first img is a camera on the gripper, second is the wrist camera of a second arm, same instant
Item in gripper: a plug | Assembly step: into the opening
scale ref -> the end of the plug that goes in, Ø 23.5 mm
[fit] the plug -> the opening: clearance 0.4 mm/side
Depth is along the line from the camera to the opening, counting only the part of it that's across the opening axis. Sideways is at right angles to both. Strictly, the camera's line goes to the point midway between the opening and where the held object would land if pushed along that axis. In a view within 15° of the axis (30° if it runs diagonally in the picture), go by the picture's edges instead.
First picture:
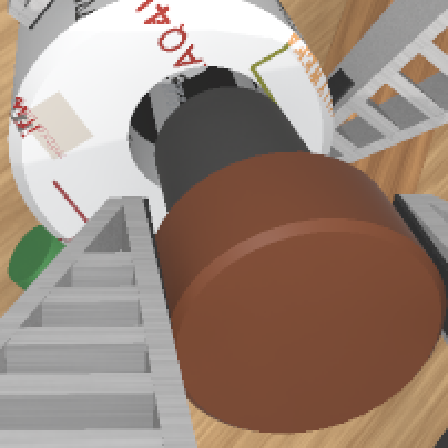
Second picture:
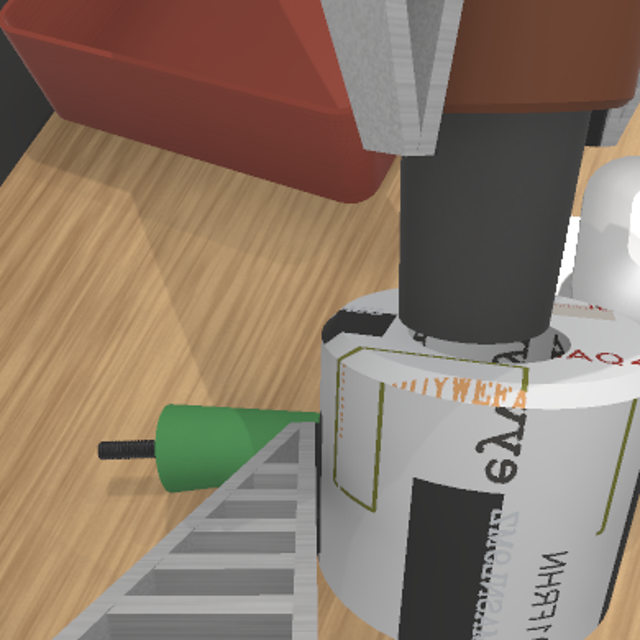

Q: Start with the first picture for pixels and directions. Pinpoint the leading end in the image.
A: (222, 148)

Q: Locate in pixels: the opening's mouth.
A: (201, 133)

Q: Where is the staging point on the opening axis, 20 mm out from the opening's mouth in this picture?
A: (222, 201)

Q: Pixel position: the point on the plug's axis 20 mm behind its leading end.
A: (253, 217)

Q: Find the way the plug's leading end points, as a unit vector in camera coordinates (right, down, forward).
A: [-0.06, -0.51, 0.86]

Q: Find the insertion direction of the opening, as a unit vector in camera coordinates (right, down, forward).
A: [-0.01, -0.52, 0.85]

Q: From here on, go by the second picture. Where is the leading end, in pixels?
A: (472, 316)

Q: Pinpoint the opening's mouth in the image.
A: (487, 334)

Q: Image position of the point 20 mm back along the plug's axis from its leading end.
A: (486, 178)

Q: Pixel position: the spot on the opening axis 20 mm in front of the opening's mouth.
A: (505, 200)

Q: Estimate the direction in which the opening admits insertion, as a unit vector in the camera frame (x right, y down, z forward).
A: [-0.01, 0.91, 0.42]

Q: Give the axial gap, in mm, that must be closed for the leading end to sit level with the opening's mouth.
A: 3.2 mm

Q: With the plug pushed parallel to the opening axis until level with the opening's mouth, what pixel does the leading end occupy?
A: (469, 336)

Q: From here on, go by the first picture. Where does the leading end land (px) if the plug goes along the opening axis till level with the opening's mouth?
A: (219, 138)

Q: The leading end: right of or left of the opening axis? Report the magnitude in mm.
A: 2.5 mm right

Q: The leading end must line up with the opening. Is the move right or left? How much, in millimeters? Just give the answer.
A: 2.5 mm left

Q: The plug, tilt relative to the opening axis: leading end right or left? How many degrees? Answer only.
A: 3 degrees left

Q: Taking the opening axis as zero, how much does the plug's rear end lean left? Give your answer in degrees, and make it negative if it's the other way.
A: -3

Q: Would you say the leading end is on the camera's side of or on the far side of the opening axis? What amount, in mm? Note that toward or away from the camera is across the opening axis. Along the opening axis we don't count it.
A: 2.0 mm to the far side

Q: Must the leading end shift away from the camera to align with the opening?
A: no
